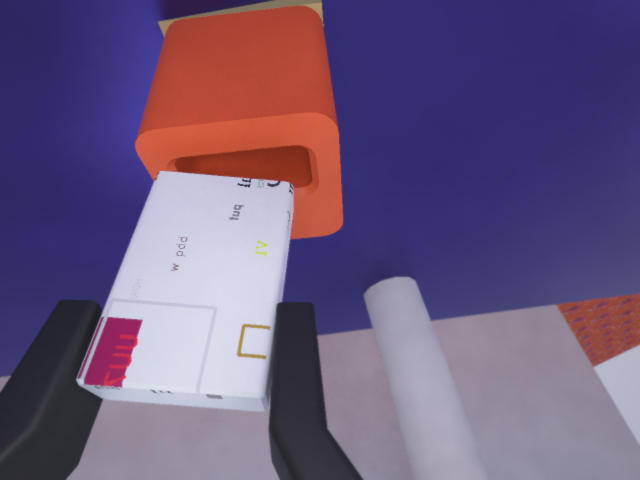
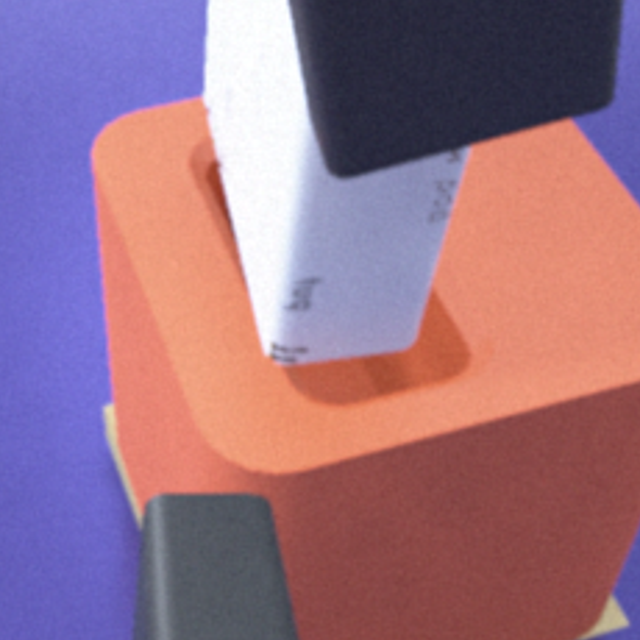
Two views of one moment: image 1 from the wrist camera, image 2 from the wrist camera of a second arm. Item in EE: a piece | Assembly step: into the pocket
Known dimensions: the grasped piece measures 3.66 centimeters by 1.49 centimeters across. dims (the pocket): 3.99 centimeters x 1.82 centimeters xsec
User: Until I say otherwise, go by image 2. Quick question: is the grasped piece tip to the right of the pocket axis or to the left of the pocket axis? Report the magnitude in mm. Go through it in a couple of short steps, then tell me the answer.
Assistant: Tip at (303, 213), pocket at (330, 245)
Gap along the axis ≈ 9.6 mm
Pushed straight in, it lands at (298, 277)
Its miss has a component of 29.2 px left
Scale that way ≈ 9.2 px/mm
Offset = 29.2 / 9.2 = 3.2 mm
=> Left, 3.2 mm
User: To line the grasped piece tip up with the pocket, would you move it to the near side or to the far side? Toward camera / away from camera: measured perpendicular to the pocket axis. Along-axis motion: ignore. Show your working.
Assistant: Image 2: tip at (303, 213), pocket at (330, 245)
Image 1: tip at (228, 192), pocket at (246, 178)
Let g be the gap along the axis, d the offset away from image 2's camera, and s the offset to the right in image 2
s ≈ -3.2 mm
In image 2 it looks 3.0 mm out along the axis: 0.7 g + 0.71 d + 0.01 s = 3.0
In image 1 it looks -4.6 mm across the axis (right is positive): 0.99 d - 0.16 s = -4.6
Solving: g = 9.6 mm, d = -5.2 mm
=> Far side
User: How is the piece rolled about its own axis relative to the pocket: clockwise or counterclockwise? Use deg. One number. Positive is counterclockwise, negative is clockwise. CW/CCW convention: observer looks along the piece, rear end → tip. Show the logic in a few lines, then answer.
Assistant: Across its tip, its midline runs from (239, 221) to (365, 206)
Matched to the pocket, that would run from (242, 227) to (362, 199)
So it's rolled about 8° clockwise
=> -8
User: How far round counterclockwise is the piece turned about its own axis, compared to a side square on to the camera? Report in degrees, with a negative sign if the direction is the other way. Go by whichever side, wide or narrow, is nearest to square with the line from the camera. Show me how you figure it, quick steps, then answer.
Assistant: Across its tip, its midline runs from (239, 221) to (365, 206)
Square to the camera, that would run from (239, 204) to (367, 222)
So it's rolled about 19° counterclockwise
=> 19
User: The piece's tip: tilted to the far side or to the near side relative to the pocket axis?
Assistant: Far side
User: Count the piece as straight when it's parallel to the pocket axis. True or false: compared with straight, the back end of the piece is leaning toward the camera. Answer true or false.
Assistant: true
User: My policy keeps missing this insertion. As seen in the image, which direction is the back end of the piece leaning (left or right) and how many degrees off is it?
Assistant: Right, 3 degrees
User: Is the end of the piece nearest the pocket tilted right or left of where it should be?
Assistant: left
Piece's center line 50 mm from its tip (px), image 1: (183, 372)
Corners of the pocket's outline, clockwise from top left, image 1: (169, 163), (308, 148), (313, 190), (191, 203)
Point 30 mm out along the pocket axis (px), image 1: (242, 262)
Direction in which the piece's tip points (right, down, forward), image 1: [0.06, -0.83, 0.56]
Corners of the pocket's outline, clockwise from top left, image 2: (197, 148), (339, 116), (486, 358), (319, 401)
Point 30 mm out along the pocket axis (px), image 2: (350, 24)
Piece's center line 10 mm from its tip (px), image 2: (312, 149)
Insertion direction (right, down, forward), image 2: [0.04, 0.68, 0.73]
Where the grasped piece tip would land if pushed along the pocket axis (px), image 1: (230, 167)
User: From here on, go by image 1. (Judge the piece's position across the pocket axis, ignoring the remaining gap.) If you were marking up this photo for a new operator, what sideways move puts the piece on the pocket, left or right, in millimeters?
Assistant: Right, 4.7 mm
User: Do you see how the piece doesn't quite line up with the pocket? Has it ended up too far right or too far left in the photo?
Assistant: It's ended up too far left.
